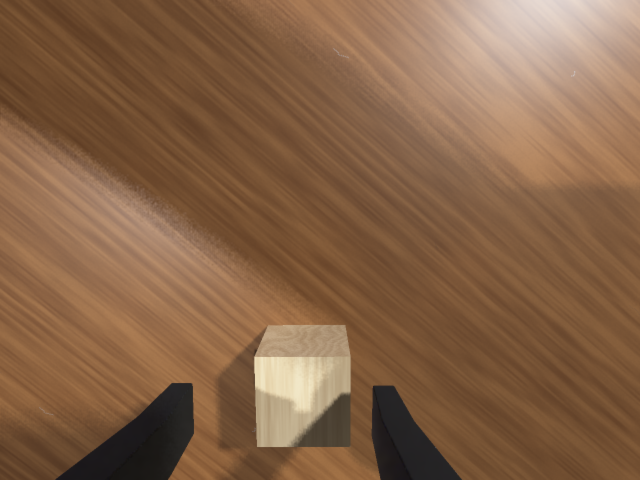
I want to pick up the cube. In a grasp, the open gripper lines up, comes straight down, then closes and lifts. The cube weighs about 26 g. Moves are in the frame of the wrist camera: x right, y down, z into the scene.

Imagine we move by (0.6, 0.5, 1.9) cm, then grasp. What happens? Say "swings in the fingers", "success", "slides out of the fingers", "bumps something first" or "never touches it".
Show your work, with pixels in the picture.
Open fingertips: (224, 401) and (380, 403)
Their height above the table: 3.2 cm
Way in: clear.
The fingers overlap it by 0.3 cm from their tips.
Width at the pads: 3.4 cm
Once gripped, the pads press on it head-on.
Weight: about 26 g
Center of mass: (305, 380), 0.2 cm horizontally from the middle of where it's gripped
The pads can hold that.
Answer: success

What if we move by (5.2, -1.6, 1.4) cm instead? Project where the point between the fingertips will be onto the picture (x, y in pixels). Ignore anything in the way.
(429, 348)

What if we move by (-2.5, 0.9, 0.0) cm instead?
(206, 436)
